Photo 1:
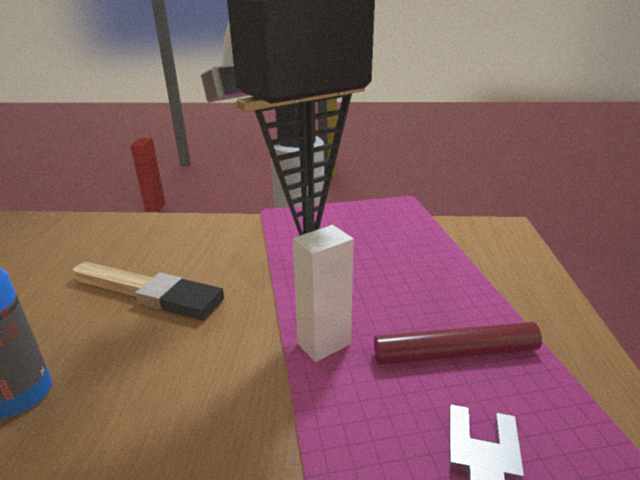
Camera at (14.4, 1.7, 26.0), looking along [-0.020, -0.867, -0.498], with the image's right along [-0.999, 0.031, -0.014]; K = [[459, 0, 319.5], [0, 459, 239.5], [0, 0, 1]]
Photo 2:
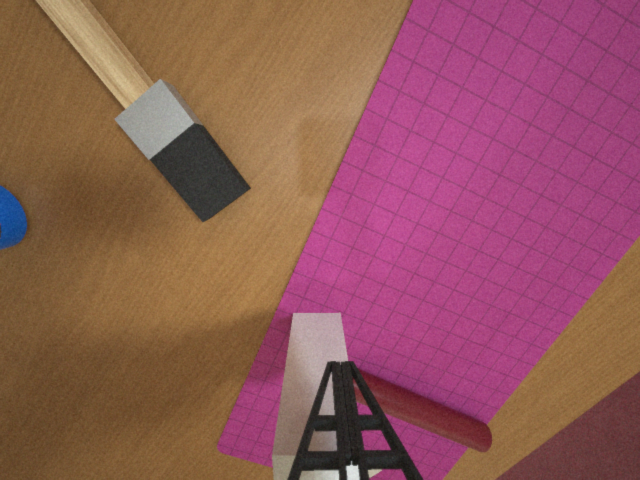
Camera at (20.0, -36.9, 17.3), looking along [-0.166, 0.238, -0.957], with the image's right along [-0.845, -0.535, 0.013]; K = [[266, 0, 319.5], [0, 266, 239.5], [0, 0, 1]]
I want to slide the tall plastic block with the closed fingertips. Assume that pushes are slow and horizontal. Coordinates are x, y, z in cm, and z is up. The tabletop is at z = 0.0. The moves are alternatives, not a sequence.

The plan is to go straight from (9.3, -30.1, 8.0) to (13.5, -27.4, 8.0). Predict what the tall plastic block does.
It starts to tip over.

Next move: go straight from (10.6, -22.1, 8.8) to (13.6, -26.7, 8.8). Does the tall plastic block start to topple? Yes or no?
Yes
